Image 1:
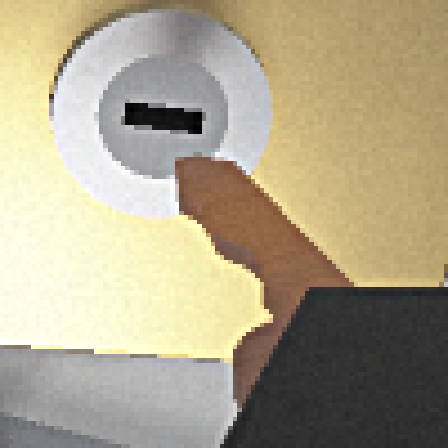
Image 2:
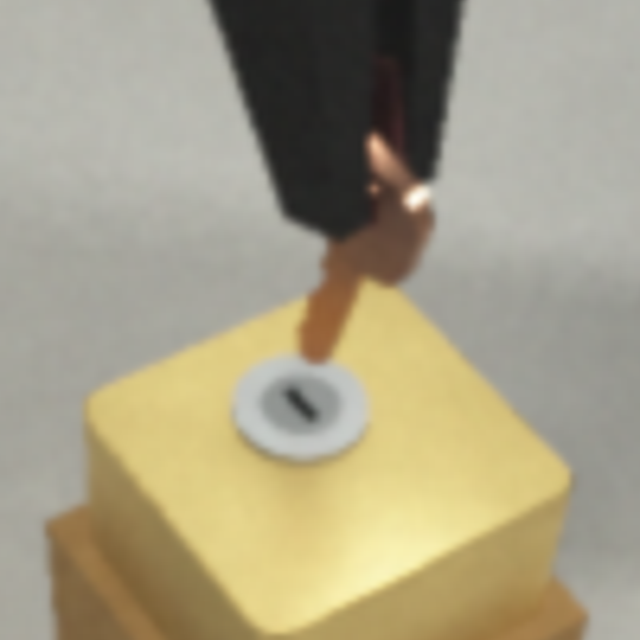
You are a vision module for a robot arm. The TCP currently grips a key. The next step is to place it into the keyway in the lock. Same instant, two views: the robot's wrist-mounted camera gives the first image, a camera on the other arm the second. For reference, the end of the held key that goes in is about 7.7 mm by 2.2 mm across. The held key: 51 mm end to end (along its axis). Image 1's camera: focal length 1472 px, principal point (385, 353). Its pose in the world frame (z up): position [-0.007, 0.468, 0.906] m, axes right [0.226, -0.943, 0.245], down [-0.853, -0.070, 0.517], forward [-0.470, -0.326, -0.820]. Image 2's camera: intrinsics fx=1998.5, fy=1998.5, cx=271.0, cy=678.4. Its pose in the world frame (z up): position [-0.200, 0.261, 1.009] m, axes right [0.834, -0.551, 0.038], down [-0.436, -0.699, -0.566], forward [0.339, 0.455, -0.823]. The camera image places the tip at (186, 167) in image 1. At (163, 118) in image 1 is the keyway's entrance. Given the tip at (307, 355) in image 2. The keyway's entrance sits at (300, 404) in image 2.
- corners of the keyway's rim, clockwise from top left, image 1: (126, 101), (204, 111), (200, 134), (123, 125)
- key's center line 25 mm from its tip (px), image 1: (299, 290)
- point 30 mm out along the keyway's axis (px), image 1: (205, 250)
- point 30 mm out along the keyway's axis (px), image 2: (310, 271)
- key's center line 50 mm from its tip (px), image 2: (380, 167)
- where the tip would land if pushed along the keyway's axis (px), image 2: (303, 407)
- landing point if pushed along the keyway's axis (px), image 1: (170, 118)

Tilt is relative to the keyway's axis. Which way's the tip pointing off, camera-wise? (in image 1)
Toward the camera.

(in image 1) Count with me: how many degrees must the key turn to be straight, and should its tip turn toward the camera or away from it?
6 degrees, away from the camera.

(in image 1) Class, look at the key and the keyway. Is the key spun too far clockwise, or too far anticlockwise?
anticlockwise

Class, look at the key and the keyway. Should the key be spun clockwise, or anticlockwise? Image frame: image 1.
clockwise

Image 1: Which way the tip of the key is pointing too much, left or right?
It points too much to the left.

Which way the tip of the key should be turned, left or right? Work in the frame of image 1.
It should be turned to the right.

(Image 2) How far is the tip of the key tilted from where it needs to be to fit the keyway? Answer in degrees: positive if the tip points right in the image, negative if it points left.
-9°

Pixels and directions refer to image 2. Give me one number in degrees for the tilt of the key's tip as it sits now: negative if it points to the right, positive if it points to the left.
+9°
